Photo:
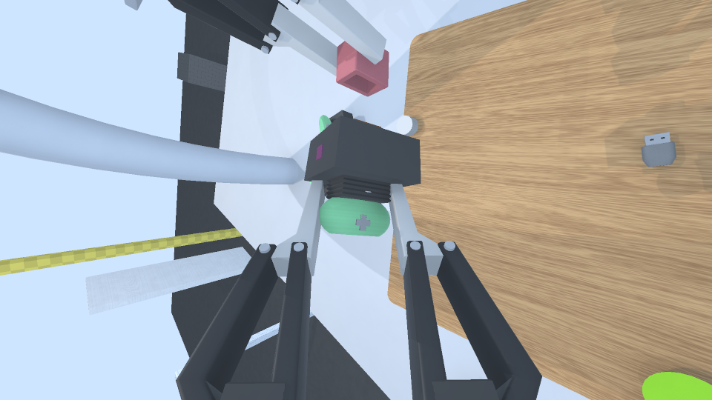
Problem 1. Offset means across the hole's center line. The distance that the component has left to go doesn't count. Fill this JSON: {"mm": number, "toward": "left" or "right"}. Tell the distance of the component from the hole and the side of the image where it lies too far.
{"mm": 1.4, "toward": "right"}
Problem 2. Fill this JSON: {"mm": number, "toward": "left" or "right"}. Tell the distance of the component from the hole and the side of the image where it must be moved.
{"mm": 1.4, "toward": "left"}
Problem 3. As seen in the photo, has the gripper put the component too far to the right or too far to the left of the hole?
It has put it too far to the right.
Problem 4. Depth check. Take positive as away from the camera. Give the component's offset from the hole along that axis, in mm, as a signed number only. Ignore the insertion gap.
-2.2
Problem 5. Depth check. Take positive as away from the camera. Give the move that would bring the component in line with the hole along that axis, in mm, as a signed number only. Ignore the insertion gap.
+2.2
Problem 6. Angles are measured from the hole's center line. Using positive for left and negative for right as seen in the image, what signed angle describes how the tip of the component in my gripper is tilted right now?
-2°
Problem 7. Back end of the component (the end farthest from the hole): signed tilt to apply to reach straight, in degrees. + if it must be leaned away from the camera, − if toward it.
3°
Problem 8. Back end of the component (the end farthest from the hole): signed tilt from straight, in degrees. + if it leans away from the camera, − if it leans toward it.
-3°
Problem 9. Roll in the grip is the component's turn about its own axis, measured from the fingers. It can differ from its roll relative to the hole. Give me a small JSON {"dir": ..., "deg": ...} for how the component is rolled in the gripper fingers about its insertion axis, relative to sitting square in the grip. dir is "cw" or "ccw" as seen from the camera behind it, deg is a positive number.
{"dir": "cw", "deg": 29}
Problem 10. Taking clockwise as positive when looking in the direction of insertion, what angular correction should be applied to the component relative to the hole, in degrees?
13°
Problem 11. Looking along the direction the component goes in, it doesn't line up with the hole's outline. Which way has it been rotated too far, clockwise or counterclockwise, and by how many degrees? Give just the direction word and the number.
counterclockwise 13
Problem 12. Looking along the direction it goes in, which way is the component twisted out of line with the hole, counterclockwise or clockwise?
It's twisted 13° counterclockwise out of line.
